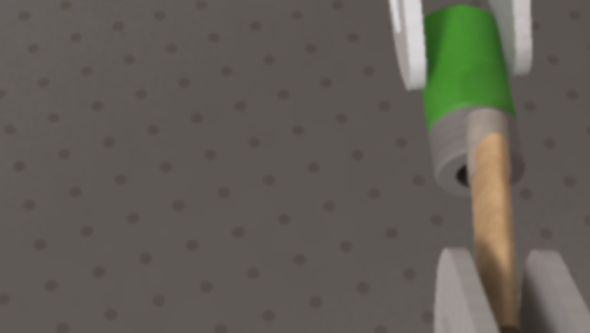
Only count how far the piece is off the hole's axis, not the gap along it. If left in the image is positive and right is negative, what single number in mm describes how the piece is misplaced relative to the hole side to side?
-1.8 mm
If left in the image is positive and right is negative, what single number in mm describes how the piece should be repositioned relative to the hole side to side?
+1.8 mm
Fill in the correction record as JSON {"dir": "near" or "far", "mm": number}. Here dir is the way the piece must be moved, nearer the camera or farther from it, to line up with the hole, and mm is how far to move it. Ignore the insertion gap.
{"dir": "far", "mm": 13.0}
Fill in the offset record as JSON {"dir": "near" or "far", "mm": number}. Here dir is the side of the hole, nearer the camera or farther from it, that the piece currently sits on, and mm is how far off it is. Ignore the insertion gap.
{"dir": "near", "mm": 13.0}
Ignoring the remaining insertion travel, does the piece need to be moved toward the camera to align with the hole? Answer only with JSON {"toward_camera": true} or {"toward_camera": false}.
{"toward_camera": false}
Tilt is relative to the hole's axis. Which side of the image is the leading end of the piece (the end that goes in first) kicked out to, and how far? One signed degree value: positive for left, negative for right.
-5°
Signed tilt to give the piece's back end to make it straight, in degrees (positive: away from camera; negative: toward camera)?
-2°
